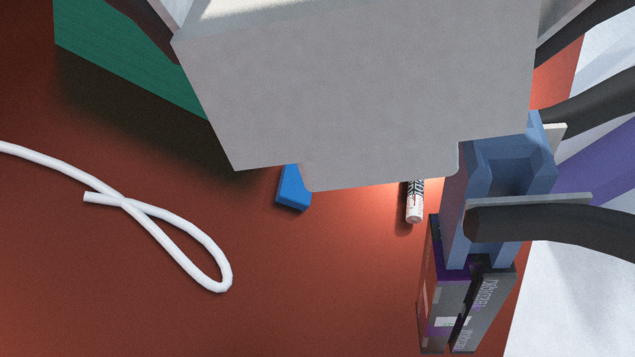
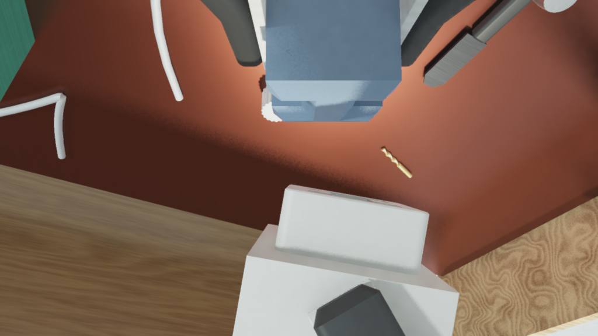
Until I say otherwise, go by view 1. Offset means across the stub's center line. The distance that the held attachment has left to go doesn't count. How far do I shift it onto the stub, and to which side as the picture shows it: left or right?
25.6 mm to the right

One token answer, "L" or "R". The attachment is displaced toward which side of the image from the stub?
L

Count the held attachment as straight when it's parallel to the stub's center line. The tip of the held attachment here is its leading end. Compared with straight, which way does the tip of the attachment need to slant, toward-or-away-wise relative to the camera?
Away from the camera

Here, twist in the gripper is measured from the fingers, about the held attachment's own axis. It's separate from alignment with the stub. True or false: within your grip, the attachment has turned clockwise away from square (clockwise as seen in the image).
True

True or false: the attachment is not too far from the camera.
True

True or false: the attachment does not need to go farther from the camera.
False

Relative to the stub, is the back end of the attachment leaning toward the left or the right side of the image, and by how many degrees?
Toward the left side, 8 degrees

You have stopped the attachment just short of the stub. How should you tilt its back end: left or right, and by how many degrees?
Right, 8°

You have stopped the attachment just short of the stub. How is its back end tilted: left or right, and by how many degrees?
Left, 8°
